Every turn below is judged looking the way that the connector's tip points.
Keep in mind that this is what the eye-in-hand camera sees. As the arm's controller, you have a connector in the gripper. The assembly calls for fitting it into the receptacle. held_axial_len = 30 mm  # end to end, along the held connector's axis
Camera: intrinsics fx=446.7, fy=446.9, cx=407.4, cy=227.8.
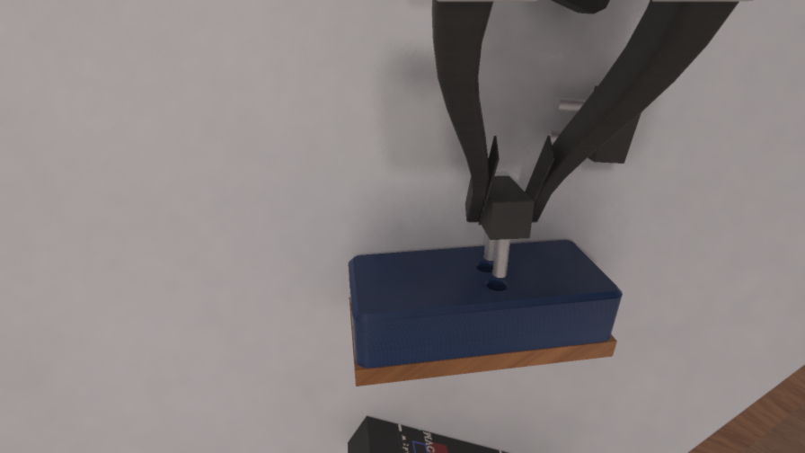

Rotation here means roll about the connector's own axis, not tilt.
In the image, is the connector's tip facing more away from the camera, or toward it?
Away
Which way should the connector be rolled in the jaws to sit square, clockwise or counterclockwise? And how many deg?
Clockwise, 6°
